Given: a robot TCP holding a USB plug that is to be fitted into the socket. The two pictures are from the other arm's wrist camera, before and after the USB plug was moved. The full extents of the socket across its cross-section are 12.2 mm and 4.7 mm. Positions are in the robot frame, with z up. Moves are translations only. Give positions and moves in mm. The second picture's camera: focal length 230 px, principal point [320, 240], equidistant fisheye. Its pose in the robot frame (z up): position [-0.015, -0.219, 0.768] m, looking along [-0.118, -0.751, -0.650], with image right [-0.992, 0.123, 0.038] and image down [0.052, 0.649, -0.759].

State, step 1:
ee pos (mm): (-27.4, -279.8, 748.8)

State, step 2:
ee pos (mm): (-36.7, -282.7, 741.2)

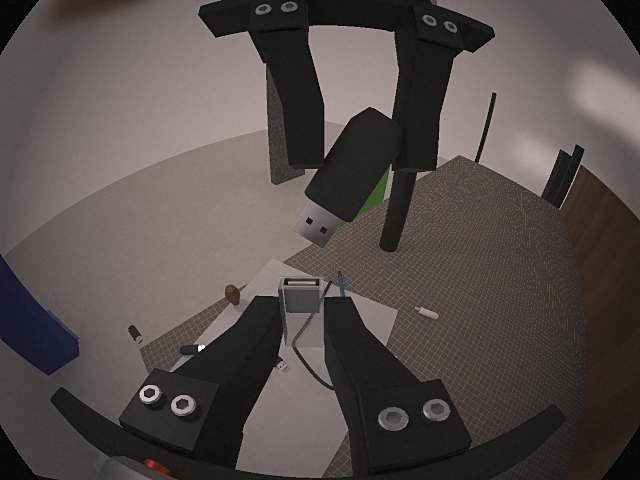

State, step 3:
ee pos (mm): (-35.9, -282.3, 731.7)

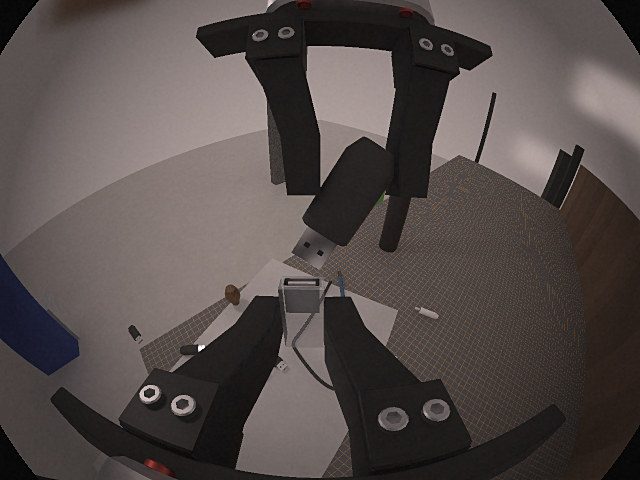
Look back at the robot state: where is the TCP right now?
(-35.9, -282.3, 731.7)
